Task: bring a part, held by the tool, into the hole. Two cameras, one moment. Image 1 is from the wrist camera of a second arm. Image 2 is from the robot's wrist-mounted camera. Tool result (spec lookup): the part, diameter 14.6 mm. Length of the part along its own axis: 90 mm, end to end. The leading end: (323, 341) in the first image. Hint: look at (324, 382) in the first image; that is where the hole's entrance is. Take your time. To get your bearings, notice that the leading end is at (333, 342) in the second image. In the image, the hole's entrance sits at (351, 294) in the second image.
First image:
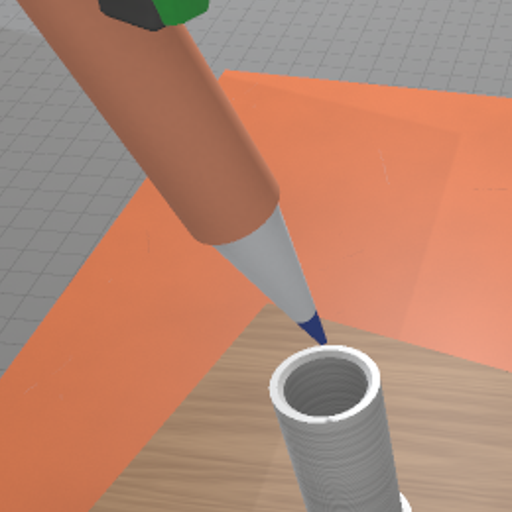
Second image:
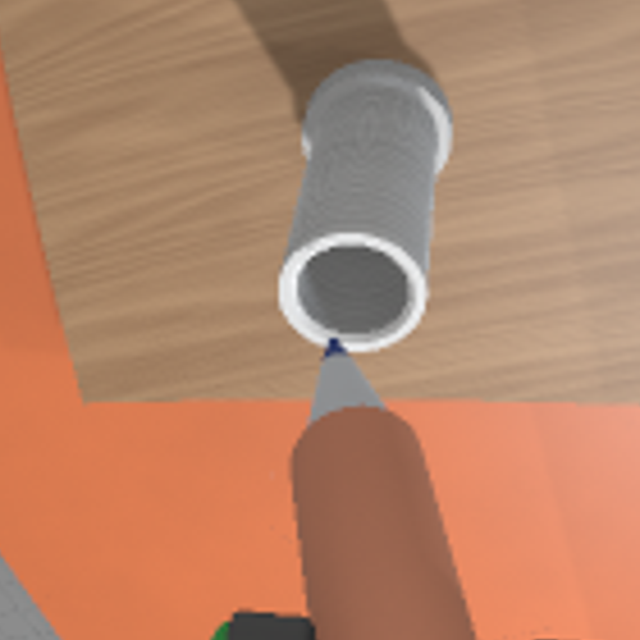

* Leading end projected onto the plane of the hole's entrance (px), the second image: (340, 295)
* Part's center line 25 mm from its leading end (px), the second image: (352, 441)
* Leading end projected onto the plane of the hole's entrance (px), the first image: (333, 384)
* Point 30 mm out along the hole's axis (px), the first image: (290, 241)
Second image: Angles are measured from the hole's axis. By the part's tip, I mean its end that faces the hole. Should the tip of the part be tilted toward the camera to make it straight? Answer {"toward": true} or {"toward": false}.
{"toward": true}
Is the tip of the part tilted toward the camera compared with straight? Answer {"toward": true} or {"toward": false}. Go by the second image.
{"toward": false}
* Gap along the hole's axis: 0.0101 m
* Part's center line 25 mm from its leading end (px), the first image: (250, 232)
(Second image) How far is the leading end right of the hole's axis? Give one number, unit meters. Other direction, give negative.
-0.0015
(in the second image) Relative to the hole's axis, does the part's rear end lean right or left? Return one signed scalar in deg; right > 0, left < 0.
+8.6
